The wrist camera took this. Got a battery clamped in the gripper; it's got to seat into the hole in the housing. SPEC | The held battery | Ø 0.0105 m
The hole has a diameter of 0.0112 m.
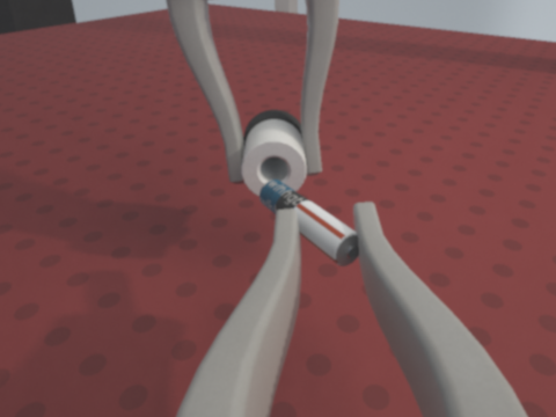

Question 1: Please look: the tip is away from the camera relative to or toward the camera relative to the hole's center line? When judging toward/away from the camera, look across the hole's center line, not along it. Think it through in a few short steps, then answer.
Tip at (271, 192), hole at (274, 171)
Gap along the axis ≈ 14.0 mm
Pushed straight in, it lands at (272, 175)
Its miss has a component of 4.9 px away from the camera
Scale that way ≈ 2.34 px/mm
Offset = 4.9 / 2.34 = 2.1 mm
Answer: away

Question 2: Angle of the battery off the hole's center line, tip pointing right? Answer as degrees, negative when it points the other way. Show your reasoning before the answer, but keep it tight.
Tip at (271, 192)
30 mm back along its center line: (320, 228)
If it were straight, that would be at (270, 239)
The difference has a component of 50.4 px right
At about 3.29 px/mm, that's 50.4 / 3.29 = 15.3 mm
Its rear end leans asin(15.3 / 30) = 31° that way, so its tip points left
Answer: -31

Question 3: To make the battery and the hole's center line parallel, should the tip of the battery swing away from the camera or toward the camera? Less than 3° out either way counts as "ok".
ok
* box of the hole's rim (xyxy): [259, 157, 288, 183]
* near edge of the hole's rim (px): (274, 157)
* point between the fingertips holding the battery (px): (326, 224)
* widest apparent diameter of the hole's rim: 29 px
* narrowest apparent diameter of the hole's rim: 26 px
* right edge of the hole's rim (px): (288, 171)
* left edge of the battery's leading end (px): (259, 195)
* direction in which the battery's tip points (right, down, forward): [-0.55, -0.28, 0.78]
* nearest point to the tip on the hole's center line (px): (273, 187)
